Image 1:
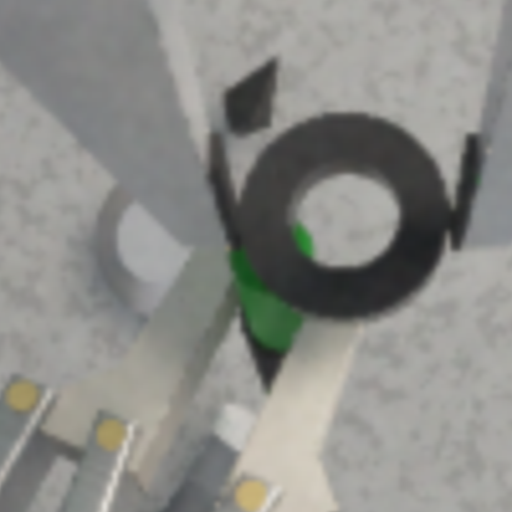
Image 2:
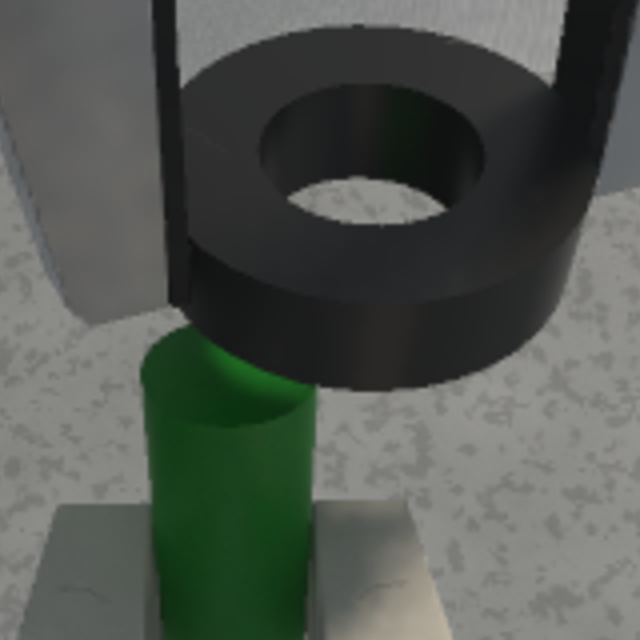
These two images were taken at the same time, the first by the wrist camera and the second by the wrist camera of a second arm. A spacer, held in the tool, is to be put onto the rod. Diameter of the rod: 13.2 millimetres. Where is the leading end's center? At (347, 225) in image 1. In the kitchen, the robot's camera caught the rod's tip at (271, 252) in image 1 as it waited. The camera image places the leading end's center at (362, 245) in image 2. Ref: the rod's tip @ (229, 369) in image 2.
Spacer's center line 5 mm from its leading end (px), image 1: (345, 218)
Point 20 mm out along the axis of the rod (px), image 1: (260, 204)
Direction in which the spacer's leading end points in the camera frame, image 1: [0.06, 0.18, 0.98]
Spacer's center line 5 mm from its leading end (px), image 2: (367, 186)
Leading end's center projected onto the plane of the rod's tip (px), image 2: (356, 316)
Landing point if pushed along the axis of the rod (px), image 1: (348, 239)
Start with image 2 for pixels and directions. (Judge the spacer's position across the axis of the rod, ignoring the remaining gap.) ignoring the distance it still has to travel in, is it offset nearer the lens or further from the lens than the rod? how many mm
further from the lens, 7.1 mm
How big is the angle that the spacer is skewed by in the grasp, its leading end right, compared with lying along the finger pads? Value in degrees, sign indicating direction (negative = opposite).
3
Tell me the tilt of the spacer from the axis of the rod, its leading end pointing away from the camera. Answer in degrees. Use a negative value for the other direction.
8
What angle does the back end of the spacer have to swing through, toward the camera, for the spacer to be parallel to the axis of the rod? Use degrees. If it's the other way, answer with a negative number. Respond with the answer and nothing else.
-8
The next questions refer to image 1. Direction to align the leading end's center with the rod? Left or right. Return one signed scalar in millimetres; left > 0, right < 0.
11.7
